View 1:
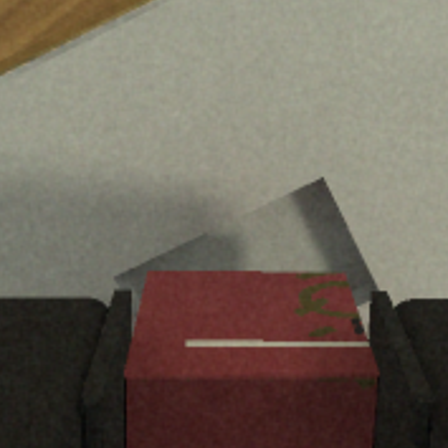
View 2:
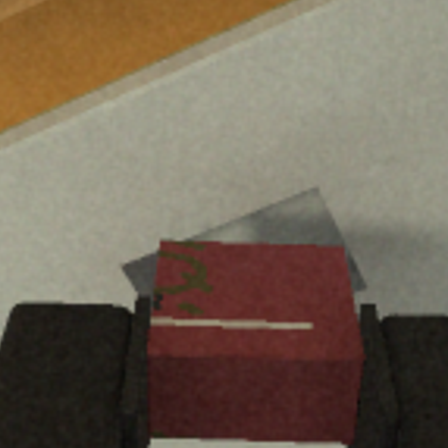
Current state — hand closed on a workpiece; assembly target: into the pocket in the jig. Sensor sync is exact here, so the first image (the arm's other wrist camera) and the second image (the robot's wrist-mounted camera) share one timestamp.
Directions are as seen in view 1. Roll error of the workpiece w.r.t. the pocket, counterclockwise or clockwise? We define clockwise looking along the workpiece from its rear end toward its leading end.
clockwise
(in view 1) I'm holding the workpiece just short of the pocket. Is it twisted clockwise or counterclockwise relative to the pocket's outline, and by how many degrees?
Clockwise, 28 degrees.
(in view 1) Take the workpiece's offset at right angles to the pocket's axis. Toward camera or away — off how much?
2 mm away from the camera.
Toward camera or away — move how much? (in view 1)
2 mm toward the camera.
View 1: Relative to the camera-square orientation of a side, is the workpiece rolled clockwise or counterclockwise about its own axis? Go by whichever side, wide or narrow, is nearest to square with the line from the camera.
clockwise
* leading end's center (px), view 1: (245, 317)
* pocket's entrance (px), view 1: (249, 286)
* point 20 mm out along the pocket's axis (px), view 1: (255, 381)
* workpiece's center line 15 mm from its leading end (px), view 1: (249, 393)
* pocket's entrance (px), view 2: (244, 277)
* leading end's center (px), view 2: (249, 281)
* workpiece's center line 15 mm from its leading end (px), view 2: (252, 360)
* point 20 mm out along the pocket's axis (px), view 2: (247, 382)
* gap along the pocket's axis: 4 mm
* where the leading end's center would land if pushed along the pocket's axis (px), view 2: (248, 264)
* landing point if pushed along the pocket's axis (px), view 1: (244, 302)
